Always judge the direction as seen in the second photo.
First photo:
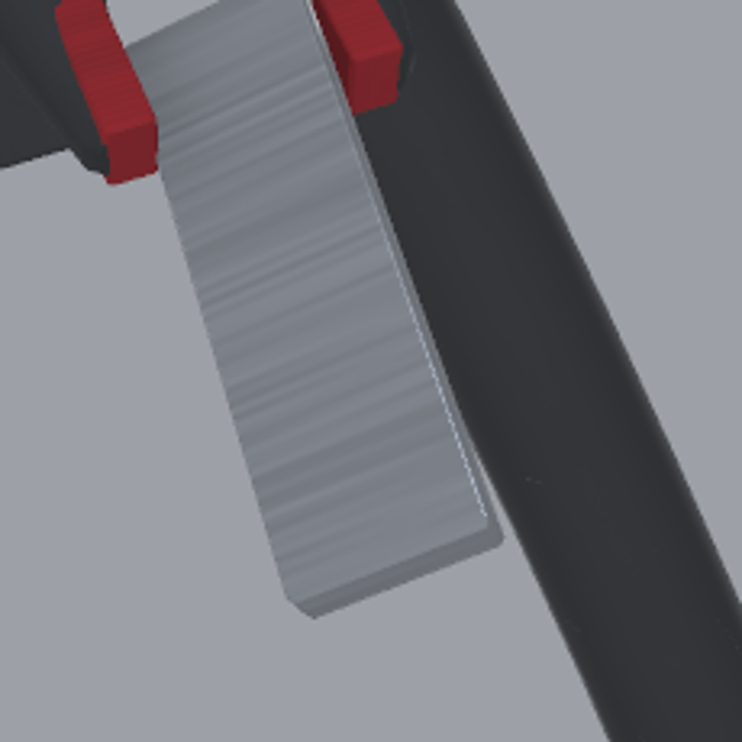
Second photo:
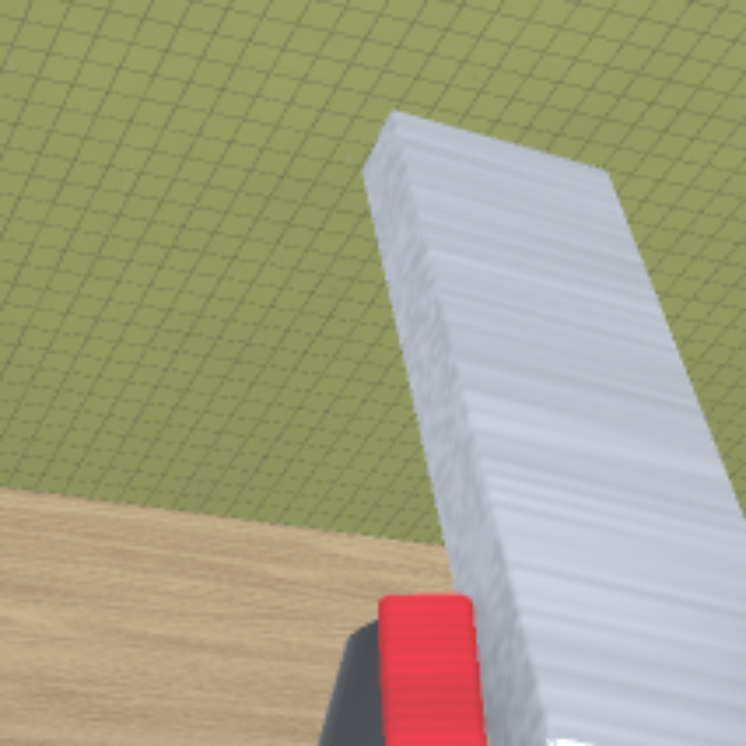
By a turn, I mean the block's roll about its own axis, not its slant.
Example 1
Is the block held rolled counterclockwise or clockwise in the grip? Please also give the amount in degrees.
Clockwise, 22 deg

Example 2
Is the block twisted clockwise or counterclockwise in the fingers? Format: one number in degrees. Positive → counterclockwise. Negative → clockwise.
-22
